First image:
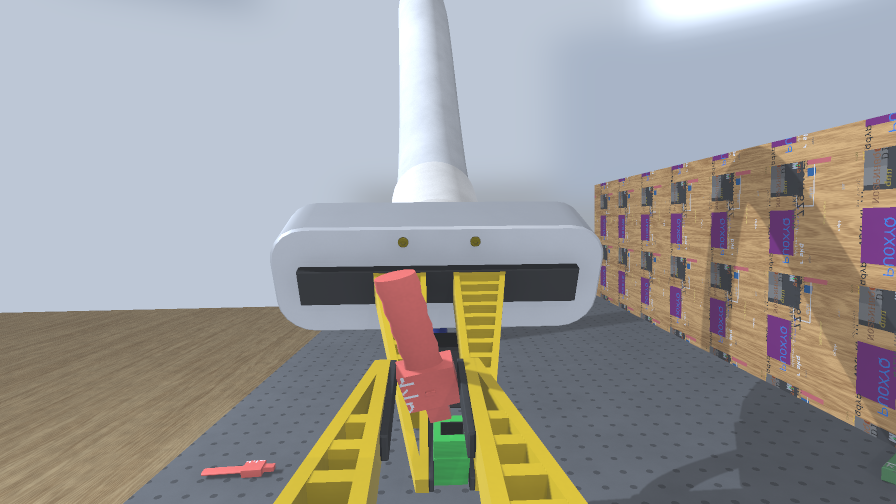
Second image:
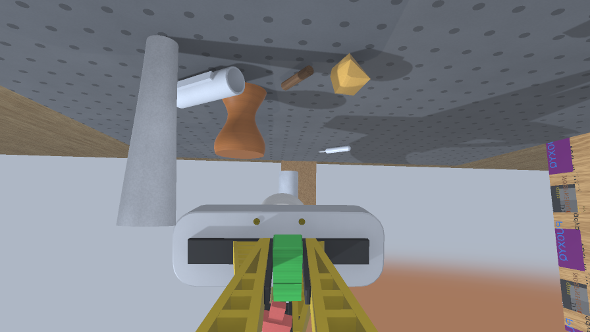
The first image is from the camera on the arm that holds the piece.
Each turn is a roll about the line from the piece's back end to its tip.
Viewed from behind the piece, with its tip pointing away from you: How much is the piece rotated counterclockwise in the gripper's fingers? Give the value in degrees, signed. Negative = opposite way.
4.2
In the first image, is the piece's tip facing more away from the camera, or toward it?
away
